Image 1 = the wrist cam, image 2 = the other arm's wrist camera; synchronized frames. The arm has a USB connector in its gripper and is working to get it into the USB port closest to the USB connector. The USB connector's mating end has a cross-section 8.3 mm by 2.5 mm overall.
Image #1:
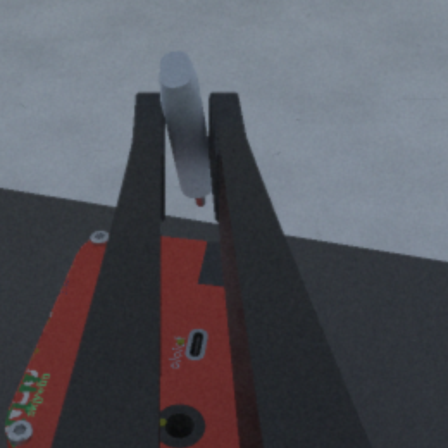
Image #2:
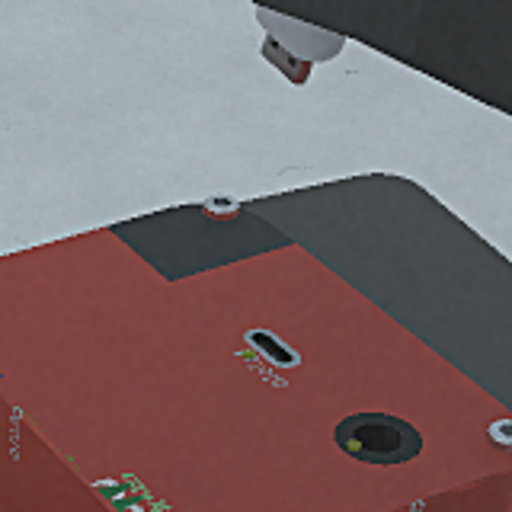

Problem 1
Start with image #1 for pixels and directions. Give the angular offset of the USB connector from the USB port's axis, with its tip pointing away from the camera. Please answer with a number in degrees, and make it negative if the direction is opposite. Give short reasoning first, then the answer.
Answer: If it were straight, the USB connector would be seen about 54° from end-on
It's seen about 35° from end-on
Its top leans 54 - 35 = 19° nearer to the camera, so its tip points further from the camera
Final answer: 19

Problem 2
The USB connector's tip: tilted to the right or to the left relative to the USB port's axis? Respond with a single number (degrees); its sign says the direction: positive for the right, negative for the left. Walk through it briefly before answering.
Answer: Tip at (200, 192)
30 mm back along its center line: (184, 114)
If it were straight, that would be at (198, 84)
The difference has a component of 14.8 px to the left
At about 4.44 px/mm, that's 14.8 / 4.44 = 3.3 mm
Its top leans asin(3.3 / 30) = 6° that way, so its tip points to the right
Final answer: 6

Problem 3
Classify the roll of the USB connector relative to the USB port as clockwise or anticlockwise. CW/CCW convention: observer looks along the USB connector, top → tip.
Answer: anticlockwise

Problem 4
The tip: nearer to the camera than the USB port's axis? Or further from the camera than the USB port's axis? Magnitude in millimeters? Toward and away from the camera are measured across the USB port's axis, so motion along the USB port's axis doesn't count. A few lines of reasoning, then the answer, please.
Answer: Image #1: tip at (200, 192), USB port at (196, 344)
Image #2: tip at (283, 66), USB port at (272, 348)
Let g be the gap along the axis, d the offset away from image #1's camera, and s the offset to the right in image #1
s ≈ 1.4 mm
In image #1 it looks 34.5 mm out along the axis: 0.7 g + 0.71 d = 34.5
In image #2 it looks -3.8 mm across the axis (right is positive): -0.76 d + 0.65 s = -3.8
Solving: g = 43.0 mm, d = 6.2 mm
Final answer: further, 6.2 mm
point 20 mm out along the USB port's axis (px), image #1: (195, 283)
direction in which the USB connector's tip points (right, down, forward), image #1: [0.15, 0.72, 0.68]
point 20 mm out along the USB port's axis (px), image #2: (288, 231)
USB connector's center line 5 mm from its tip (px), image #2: (293, 40)
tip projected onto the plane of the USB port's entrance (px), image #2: (249, 326)
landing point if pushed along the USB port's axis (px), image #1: (201, 326)

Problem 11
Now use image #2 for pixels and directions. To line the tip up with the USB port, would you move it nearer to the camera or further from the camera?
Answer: nearer

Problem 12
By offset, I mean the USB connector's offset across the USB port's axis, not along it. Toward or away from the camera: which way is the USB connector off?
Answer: Away from the camera
